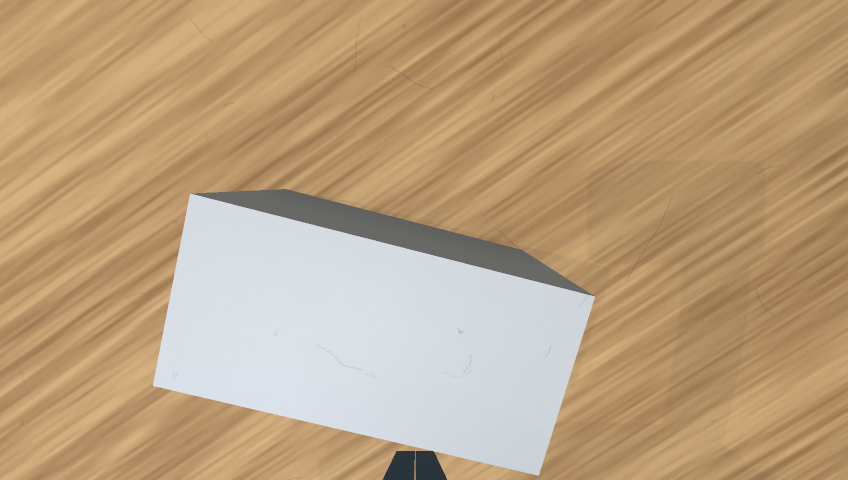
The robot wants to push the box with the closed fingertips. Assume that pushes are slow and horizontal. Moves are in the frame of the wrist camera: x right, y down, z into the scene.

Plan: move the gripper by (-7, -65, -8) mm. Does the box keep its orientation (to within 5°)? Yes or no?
No
